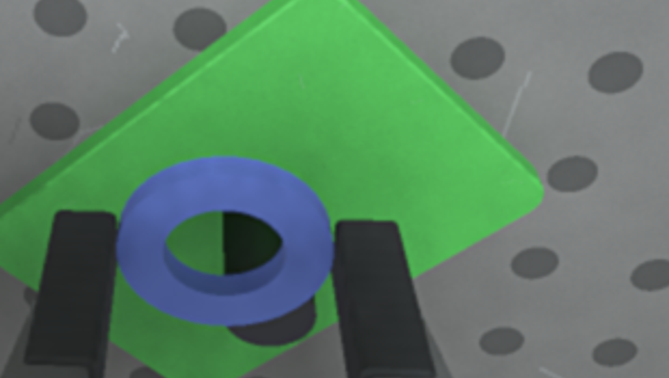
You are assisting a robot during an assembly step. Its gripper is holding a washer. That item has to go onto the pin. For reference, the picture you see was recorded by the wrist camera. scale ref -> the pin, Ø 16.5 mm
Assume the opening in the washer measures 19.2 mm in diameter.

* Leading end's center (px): (224, 234)
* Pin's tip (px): (270, 316)
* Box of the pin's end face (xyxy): [223, 285, 316, 346]
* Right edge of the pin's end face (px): (316, 316)
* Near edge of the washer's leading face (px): (219, 155)
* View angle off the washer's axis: 48°
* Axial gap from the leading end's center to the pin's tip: 5.5 mm
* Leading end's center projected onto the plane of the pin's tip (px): (223, 208)
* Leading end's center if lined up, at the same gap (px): (271, 343)
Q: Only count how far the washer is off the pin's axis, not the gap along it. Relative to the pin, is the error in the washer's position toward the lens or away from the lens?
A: Toward the lens
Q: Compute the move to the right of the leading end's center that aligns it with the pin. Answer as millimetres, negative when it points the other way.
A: 7.1
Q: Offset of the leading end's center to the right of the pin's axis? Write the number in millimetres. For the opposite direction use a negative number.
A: -7.1
